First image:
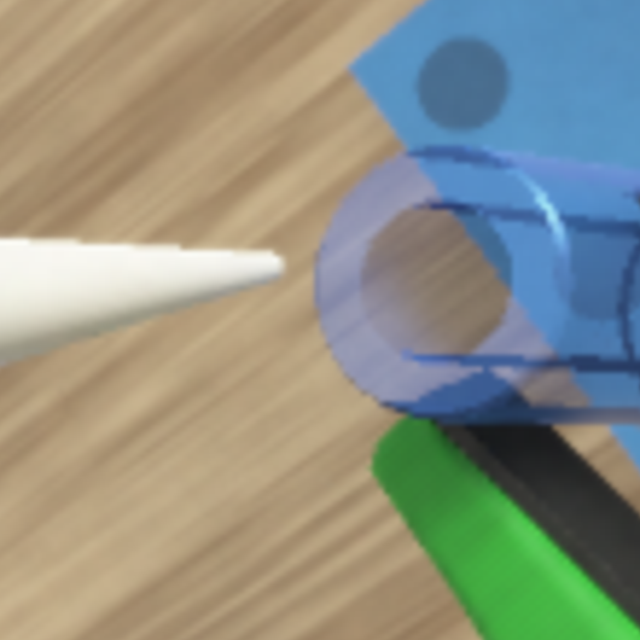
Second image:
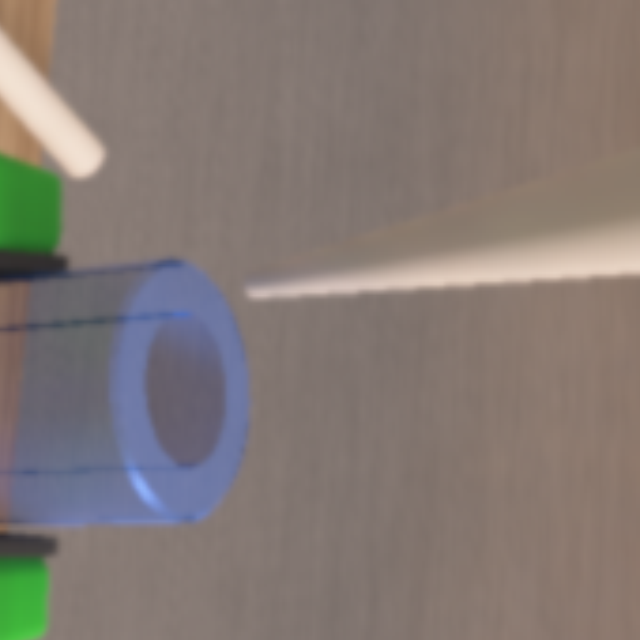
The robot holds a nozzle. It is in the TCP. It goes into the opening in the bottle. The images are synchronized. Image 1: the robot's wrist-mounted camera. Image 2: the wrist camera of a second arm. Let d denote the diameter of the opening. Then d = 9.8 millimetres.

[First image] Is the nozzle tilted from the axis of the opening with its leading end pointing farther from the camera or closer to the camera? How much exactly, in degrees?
1 degree farther

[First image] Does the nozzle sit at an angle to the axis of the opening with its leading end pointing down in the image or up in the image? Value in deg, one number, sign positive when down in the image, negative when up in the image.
-6

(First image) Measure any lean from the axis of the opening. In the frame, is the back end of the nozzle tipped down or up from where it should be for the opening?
down

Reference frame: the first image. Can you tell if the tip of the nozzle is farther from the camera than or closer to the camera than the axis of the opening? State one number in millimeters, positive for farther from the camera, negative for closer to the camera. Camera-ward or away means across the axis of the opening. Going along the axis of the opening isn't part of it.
11

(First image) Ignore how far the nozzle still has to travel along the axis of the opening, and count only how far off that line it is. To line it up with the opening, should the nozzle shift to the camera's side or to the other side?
the camera's side

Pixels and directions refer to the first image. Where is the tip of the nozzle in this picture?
(270, 267)

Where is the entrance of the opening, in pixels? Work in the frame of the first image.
(435, 282)

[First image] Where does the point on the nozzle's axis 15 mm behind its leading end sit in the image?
(131, 284)

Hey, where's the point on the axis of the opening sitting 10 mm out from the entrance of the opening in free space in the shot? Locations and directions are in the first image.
(342, 274)

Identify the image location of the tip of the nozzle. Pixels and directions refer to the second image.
(251, 284)

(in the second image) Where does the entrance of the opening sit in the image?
(187, 389)

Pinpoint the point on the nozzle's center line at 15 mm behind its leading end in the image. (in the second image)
(452, 246)

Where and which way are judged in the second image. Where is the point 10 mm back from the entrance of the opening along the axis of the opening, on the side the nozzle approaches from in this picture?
(330, 380)

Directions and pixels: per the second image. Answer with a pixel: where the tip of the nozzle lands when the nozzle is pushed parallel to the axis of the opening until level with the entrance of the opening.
(248, 284)

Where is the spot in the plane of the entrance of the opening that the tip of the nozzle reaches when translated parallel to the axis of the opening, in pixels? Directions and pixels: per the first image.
(272, 268)

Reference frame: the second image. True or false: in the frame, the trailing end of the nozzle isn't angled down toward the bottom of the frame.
True

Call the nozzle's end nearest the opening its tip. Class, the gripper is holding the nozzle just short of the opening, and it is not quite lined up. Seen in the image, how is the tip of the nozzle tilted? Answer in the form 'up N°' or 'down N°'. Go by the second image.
down 4°

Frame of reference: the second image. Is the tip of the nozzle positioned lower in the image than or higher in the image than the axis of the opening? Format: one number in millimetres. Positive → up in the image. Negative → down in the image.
6

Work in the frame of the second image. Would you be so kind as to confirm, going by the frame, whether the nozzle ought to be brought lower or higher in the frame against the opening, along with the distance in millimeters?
Lower, 6 mm
